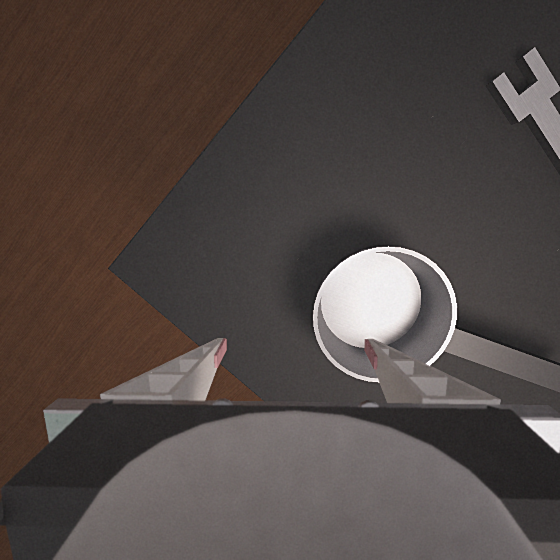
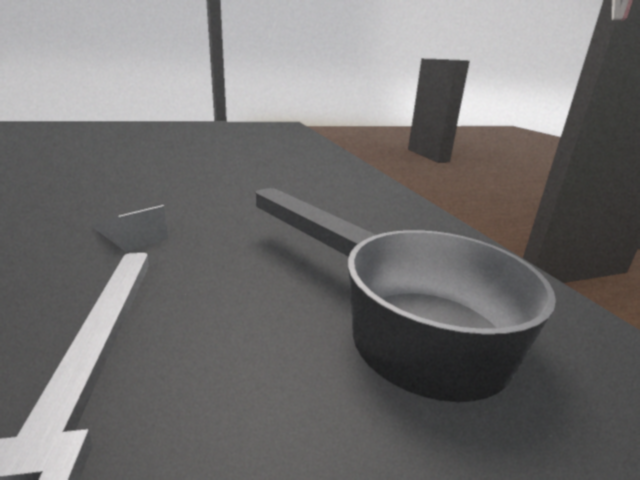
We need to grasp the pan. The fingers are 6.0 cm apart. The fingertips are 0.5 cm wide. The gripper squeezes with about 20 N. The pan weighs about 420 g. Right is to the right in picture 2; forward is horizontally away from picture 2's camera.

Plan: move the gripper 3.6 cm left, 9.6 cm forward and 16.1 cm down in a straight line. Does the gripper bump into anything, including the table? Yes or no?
Yes
